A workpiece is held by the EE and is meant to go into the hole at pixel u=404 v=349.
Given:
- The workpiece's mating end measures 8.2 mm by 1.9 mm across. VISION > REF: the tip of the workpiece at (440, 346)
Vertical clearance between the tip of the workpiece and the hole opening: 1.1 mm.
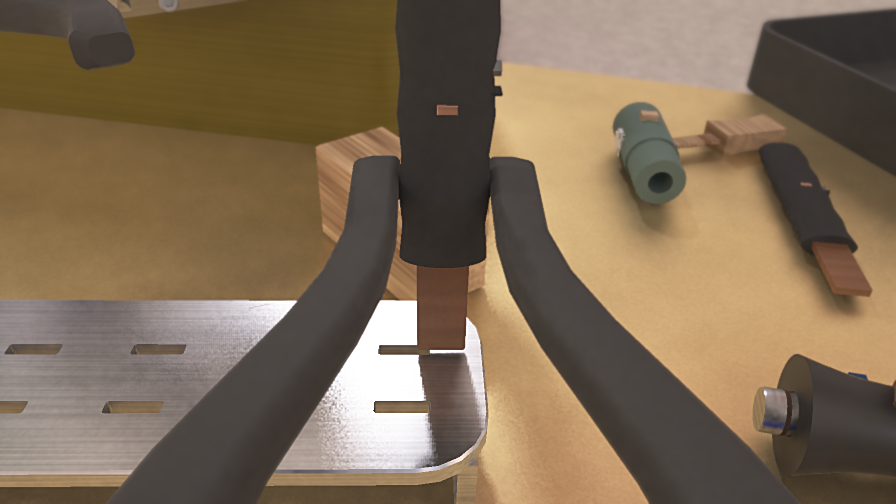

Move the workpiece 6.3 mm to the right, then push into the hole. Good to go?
No. That move goes the wrong way. Shift the workpiece 6.3 mm to the left. Then guide it straight in.

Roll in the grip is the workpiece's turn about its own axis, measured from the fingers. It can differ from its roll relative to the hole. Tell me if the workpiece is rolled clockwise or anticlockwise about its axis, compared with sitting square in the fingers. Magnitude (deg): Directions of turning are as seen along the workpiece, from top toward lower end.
0.0°

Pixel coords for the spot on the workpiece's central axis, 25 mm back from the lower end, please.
(443, 222)

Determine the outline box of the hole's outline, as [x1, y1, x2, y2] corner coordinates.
[377, 344, 430, 354]

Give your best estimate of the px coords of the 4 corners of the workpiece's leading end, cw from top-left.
(418, 342), (463, 342), (463, 349), (417, 349)

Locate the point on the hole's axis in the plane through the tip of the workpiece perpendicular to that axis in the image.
(404, 344)

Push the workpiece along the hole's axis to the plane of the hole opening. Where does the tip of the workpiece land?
(440, 351)

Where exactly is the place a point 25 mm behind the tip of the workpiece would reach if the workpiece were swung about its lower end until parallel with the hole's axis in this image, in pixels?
(443, 222)
